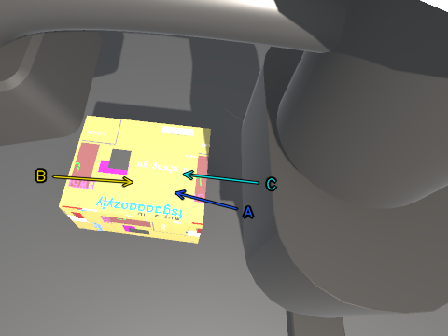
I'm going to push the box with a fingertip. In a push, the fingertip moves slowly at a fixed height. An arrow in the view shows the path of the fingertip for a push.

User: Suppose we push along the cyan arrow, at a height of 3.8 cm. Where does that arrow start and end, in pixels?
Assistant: From (257, 182) to (184, 174)

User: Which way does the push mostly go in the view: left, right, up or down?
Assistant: left

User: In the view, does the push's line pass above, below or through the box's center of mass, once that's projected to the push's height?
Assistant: Through it

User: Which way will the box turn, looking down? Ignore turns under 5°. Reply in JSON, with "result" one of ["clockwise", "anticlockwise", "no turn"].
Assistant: {"result": "no turn"}
